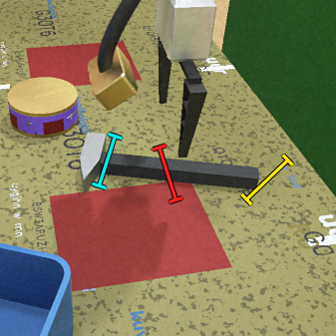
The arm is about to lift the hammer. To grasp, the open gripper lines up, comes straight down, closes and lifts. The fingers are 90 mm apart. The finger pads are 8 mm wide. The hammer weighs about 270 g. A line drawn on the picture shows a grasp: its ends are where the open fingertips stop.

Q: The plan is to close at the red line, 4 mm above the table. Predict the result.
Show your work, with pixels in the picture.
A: Open fingertips: [159, 147] and [175, 199]
Way in: clear.
The fingers overlap it by 12 mm from their tips.
Width at the pads: 21 mm
Once gripped, the pads press on it about 15° from head-on.
Weight: about 270 g
Center of mass: [101, 159], 73 mm horizontally from the middle of where it's gripped
That's more twist than the pads can resist.
Answer: It swings in the fingers, since they grip too far from its center of mass.
